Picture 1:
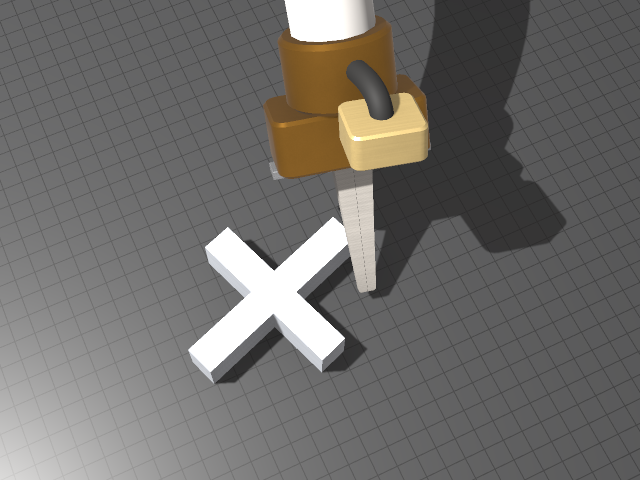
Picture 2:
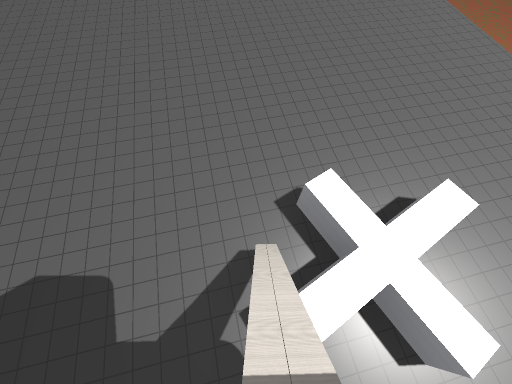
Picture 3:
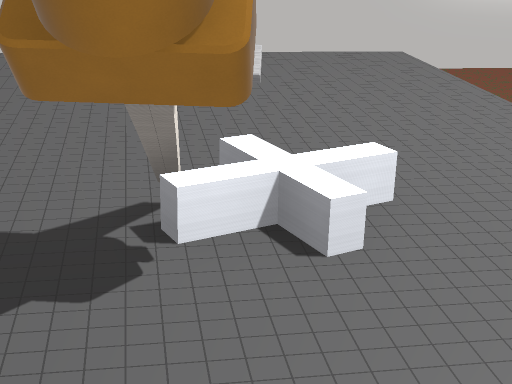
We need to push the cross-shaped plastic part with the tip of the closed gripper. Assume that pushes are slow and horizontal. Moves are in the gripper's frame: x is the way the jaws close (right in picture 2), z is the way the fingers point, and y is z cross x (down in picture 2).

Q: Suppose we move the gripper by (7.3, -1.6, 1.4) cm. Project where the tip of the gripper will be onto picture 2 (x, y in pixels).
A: (377, 213)

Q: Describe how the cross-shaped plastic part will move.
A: It slides, and turns clockwise by about 30° (seen from above).

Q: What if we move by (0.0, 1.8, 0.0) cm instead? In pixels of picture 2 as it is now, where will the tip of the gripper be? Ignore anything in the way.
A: (265, 274)

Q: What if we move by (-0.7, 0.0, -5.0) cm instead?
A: (256, 306)
